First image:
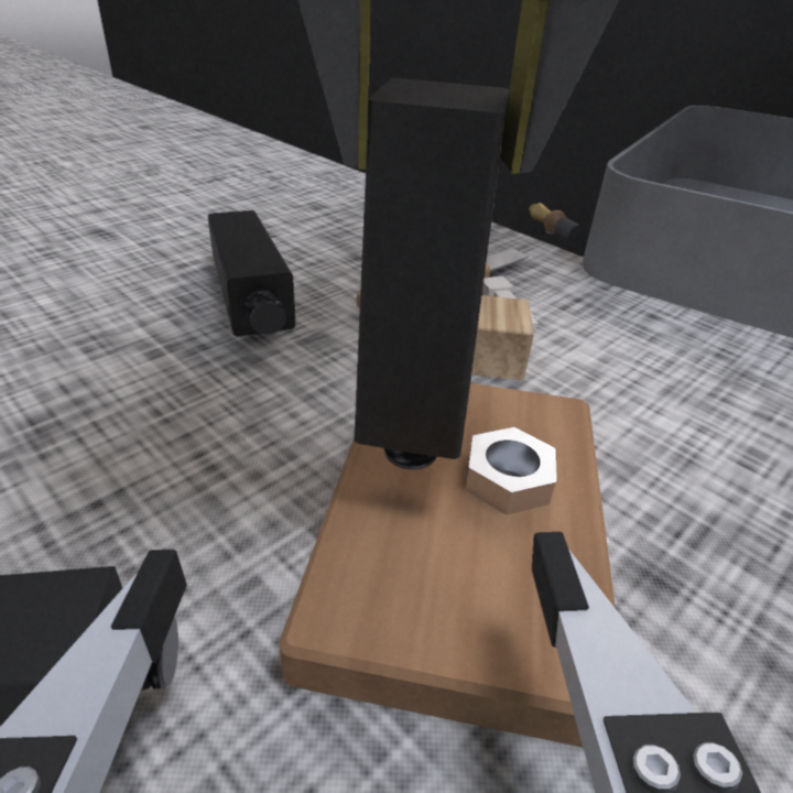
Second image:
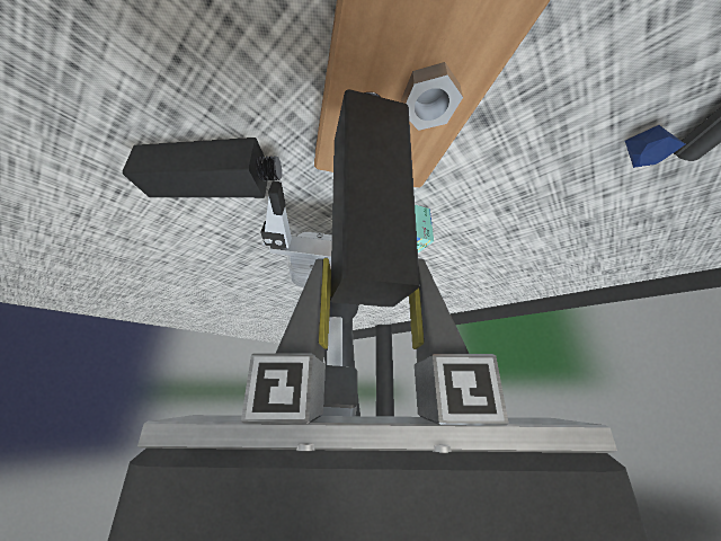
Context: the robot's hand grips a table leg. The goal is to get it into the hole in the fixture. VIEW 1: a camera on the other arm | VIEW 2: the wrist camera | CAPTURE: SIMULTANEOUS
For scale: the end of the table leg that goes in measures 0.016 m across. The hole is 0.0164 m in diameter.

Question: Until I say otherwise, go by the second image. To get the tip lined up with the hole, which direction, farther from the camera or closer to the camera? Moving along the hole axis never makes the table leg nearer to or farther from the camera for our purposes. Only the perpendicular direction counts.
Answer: farther
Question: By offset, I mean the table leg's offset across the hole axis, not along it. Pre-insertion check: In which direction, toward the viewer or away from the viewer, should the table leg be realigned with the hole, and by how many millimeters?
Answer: Away from the viewer, 7.1 mm
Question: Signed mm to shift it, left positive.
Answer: -29.6 mm
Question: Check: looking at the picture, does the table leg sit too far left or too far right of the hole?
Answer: Too far left
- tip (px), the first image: [410, 452]
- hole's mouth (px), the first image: [513, 457]
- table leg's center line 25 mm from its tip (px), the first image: [417, 382]
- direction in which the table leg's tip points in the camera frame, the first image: [-0.05, 0.80, 0.60]
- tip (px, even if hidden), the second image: [368, 107]
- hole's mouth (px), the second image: [431, 105]
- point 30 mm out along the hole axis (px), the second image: [438, 151]
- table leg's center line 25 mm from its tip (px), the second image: [369, 145]
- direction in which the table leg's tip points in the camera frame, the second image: [0.01, -0.92, 0.40]
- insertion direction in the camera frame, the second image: [0.01, -0.92, 0.40]
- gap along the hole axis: 0.0020 m
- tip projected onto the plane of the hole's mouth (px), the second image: [368, 104]
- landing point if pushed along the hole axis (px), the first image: [410, 457]
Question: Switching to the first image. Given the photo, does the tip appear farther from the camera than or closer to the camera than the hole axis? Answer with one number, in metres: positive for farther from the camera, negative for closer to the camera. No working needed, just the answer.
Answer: -0.0075
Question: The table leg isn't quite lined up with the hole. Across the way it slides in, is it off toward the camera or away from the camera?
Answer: toward
